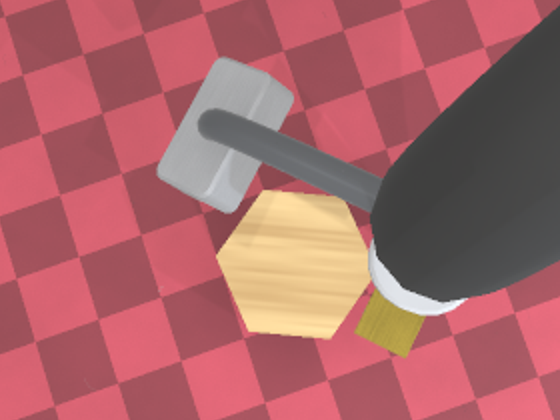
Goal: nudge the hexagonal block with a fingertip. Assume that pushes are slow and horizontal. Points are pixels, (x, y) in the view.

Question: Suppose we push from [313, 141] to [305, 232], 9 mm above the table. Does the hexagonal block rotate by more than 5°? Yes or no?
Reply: No
